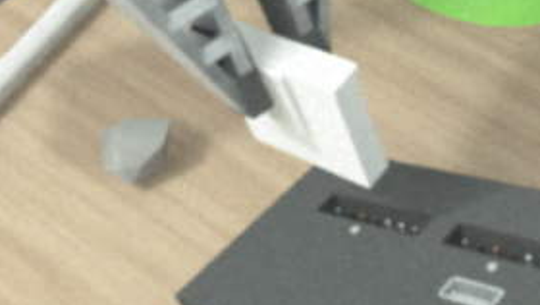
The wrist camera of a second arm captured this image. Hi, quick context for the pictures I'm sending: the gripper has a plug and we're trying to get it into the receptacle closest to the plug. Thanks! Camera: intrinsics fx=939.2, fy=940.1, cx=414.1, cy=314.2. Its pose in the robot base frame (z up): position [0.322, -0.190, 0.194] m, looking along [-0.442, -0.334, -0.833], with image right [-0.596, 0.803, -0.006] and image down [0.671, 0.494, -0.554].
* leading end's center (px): (320, 152)
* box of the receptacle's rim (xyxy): [315, 192, 434, 236]
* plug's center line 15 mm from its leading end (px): (298, 103)
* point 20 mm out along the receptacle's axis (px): (341, 143)
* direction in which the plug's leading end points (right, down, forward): [0.21, 0.51, 0.83]
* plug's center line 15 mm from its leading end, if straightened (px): (293, 92)
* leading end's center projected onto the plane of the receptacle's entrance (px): (357, 231)
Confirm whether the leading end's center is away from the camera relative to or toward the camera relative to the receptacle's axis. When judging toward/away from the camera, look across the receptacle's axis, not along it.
toward
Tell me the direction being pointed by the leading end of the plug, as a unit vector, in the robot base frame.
[-0.15, 0.14, -0.98]
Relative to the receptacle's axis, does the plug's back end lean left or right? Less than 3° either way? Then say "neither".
neither
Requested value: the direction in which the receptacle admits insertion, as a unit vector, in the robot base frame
[0.00, 0.38, -0.92]
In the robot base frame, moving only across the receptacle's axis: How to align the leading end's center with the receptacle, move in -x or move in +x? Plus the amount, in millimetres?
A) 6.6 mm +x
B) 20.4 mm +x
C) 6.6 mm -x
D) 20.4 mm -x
C
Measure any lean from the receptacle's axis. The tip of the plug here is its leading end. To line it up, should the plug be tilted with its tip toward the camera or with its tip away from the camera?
Tilt it 16° with its tip toward the camera.
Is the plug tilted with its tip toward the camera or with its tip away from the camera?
It's tilted 16° with its tip away from the camera.
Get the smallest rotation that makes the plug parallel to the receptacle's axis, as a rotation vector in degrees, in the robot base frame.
[14, -8, -3]
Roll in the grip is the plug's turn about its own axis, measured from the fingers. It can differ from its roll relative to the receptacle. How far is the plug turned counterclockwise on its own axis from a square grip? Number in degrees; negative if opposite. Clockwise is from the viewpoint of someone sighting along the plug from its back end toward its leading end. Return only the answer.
13
